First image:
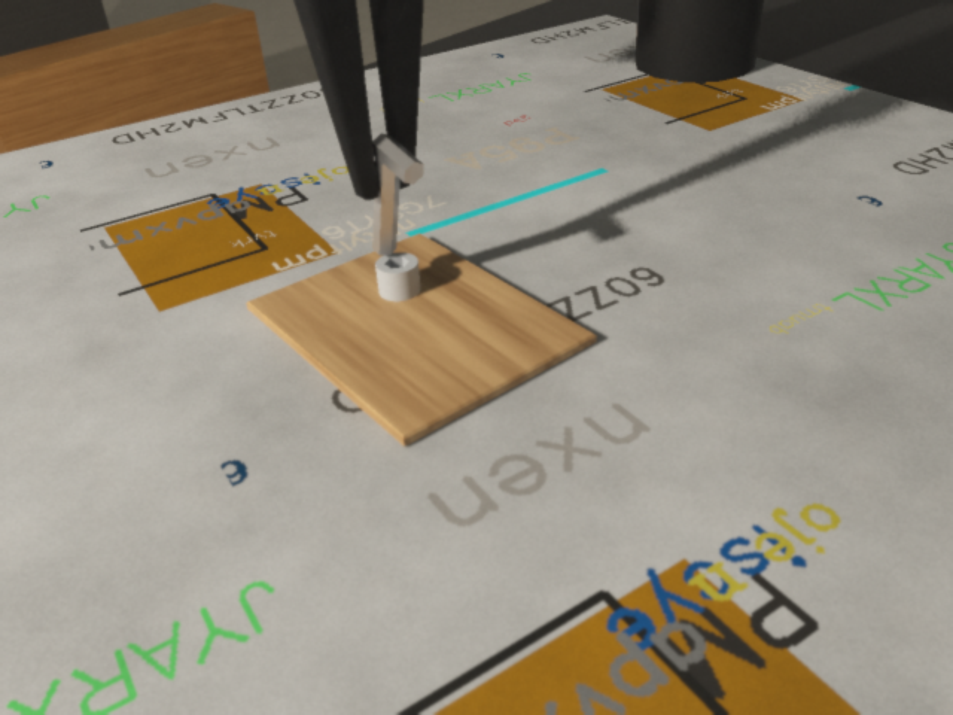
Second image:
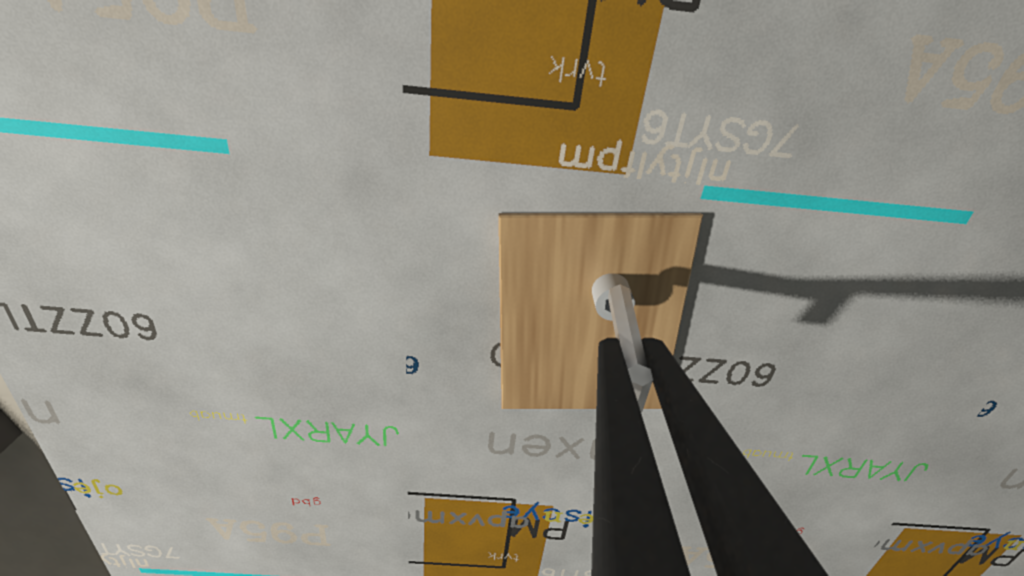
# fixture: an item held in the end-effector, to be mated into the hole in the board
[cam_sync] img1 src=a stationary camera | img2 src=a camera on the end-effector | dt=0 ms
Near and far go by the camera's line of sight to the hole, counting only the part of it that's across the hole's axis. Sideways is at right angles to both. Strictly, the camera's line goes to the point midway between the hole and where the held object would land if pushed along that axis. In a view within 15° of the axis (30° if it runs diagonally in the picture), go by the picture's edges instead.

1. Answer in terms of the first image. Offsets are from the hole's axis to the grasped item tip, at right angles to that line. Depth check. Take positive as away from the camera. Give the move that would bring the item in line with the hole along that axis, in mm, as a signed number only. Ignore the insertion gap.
-5.5
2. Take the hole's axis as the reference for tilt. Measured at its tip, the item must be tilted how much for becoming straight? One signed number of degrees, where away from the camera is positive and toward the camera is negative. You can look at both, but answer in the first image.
-11.7°
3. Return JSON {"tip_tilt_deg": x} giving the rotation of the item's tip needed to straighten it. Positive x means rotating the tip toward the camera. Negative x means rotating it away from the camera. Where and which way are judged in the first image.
{"tip_tilt_deg": 11.7}
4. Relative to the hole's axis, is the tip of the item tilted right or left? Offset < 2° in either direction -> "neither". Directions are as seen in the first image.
Left
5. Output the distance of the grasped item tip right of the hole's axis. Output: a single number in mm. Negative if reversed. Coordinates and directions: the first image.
-3.2
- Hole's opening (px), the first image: (396, 262)
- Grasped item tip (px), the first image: (384, 249)
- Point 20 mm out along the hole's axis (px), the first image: (389, 201)
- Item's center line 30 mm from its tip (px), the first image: (387, 165)
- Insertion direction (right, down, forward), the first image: [0.04, 0.82, 0.57]
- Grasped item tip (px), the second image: (618, 291)
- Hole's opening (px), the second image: (615, 304)
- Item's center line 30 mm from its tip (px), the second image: (634, 368)
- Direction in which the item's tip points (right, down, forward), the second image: [-0.01, -0.71, 0.70]
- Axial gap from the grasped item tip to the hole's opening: 1.9 mm
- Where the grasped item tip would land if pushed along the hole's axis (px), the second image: (617, 288)
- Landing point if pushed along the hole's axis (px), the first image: (385, 255)
